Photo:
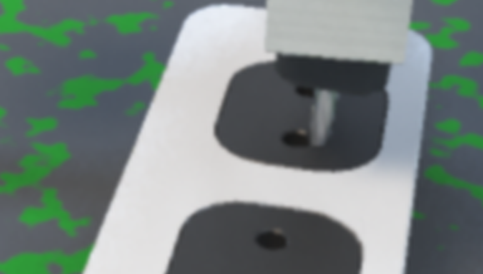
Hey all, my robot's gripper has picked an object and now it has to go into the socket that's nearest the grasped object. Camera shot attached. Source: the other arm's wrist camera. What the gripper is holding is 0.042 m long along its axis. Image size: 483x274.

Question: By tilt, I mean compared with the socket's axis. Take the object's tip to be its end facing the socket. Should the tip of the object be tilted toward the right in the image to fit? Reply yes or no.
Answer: yes
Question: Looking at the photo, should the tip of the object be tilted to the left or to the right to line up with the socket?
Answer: To the right.
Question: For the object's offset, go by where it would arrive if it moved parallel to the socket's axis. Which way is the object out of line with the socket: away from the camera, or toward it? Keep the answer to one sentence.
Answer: It is out of line toward the camera.
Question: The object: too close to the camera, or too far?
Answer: Too close
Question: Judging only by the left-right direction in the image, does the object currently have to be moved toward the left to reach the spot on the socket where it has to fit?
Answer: Yes
